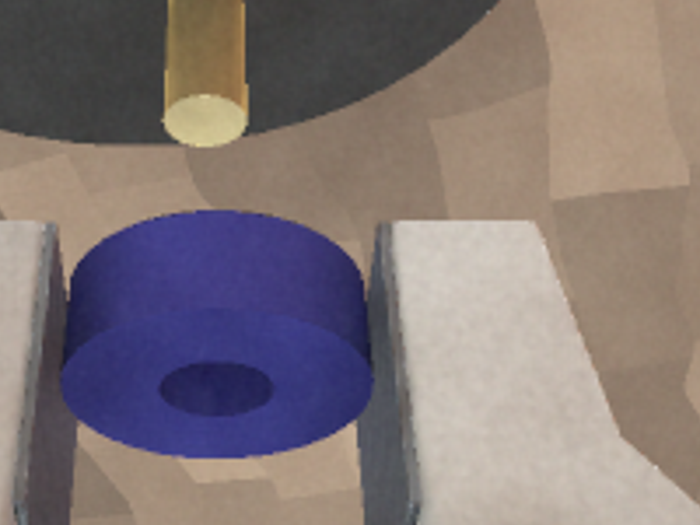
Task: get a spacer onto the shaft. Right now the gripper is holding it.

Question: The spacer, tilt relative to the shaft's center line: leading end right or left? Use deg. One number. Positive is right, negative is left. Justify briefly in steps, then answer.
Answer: Leading end at (216, 291)
10 mm back along its center line: (216, 436)
If it were straight, that would be at (216, 436)
The difference has a component of 0.0 px left
At about 15.89 px/mm, that's 0.0 / 15.89 = 0.0 mm
Its tail end leans asin(0.0 / 10) = 0° that way
=> 0
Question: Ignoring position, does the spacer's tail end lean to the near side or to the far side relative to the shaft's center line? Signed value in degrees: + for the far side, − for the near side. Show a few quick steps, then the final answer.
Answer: Leading end at (216, 291)
10 mm back along its center line: (216, 436)
If it were straight, that would be at (216, 436)
The difference has a component of 0.0 px to the near side
At about 7.22 px/mm, that's 0.0 / 7.22 = 0.0 mm
Its tail end leans asin(0.0 / 10) = 0° that way
=> 0
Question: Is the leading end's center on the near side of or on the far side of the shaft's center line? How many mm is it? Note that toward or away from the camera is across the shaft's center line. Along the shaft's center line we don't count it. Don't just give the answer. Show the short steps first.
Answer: Leading end at (216, 291), shaft at (205, 121)
Gap along the axis ≈ 10.8 mm
Pushed straight on, it lands at (216, 161)
Its miss has a component of 39.6 px to the far side
Scale that way ≈ 8.2 px/mm
Offset = 39.6 / 8.2 = 4.8 mm
=> Far side, 4.8 mm
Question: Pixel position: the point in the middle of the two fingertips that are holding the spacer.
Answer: (217, 315)
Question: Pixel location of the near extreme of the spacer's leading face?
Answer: (217, 207)
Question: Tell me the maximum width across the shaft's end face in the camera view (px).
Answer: 83 px
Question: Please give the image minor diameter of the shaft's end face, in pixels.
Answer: 51 px
